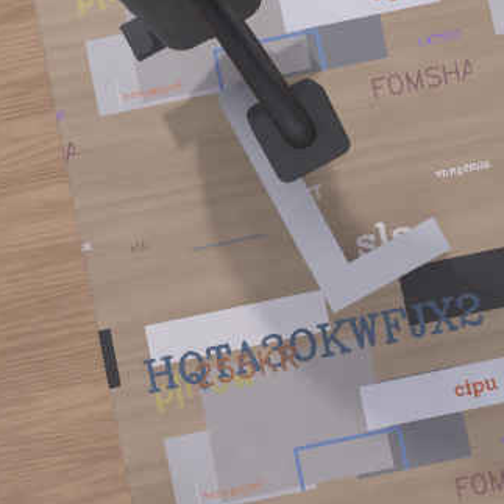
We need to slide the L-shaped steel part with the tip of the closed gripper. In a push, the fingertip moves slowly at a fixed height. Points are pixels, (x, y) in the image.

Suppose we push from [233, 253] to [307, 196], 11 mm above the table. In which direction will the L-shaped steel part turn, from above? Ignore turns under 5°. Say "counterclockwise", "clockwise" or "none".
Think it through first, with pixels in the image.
In the image, it goes mostly right.
The center of mass is at [321, 213].
The push's line passes above the center of mass.
Pushing right, above the center of mass, turns it clockwise.
Answer: clockwise
